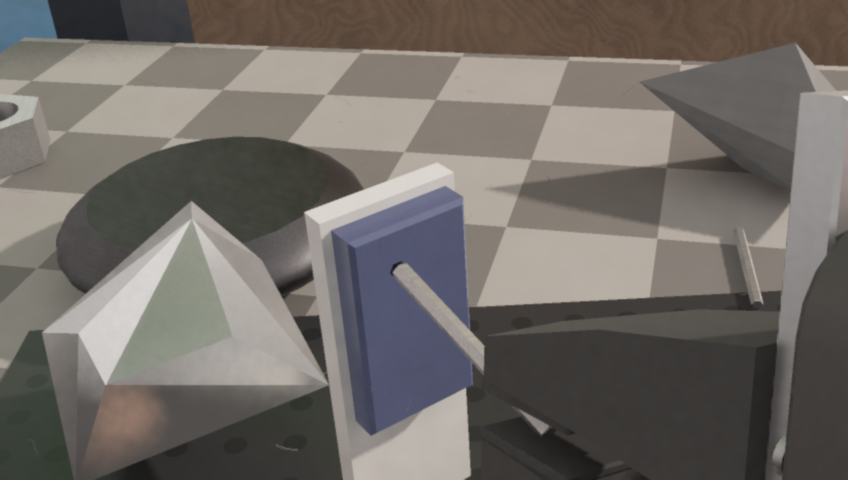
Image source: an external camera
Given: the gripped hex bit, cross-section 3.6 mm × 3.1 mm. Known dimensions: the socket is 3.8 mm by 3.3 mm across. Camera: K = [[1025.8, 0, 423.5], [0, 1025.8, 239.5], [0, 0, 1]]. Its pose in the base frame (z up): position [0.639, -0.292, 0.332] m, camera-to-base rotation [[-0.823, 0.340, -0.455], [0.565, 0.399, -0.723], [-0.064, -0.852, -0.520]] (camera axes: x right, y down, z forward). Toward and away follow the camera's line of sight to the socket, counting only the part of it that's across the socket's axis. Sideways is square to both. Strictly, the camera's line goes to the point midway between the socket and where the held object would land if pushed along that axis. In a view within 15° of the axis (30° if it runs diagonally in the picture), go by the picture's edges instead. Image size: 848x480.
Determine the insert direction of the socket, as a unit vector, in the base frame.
[0.00, -1.00, 0.00]

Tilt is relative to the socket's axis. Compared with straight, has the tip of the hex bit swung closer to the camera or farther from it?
closer

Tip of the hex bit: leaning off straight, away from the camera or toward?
Toward

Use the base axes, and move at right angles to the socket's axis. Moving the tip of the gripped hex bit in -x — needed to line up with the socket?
yes

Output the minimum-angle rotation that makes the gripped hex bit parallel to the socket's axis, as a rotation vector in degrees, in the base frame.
[13, 0, 0]

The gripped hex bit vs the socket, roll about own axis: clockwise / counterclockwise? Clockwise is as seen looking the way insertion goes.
clockwise

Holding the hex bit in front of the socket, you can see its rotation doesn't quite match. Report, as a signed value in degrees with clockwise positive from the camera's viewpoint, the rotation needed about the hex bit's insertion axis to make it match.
-14 degrees

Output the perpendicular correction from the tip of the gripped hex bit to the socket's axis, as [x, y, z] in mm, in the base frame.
[-6.5, 0.0, -8.7]

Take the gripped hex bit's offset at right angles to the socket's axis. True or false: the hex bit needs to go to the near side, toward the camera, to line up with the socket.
False

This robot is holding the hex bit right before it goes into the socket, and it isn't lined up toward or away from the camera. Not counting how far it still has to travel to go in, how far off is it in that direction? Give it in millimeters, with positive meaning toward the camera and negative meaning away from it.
+10.9 mm

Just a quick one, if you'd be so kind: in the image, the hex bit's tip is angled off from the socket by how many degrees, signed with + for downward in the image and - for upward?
-8°

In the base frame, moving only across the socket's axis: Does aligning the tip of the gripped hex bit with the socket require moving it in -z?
yes

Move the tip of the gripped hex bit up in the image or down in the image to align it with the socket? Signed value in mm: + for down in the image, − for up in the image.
0.2

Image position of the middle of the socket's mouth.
[397, 269]

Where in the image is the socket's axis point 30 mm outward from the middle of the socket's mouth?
[489, 340]

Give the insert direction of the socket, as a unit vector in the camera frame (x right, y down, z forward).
[-0.56, -0.40, 0.72]

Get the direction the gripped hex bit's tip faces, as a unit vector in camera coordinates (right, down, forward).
[-0.57, -0.58, 0.58]

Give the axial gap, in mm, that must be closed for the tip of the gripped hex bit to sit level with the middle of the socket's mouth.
12.0 mm

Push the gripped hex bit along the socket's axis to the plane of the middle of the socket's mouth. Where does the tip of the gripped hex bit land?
[365, 243]

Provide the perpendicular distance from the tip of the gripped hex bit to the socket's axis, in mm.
10.9
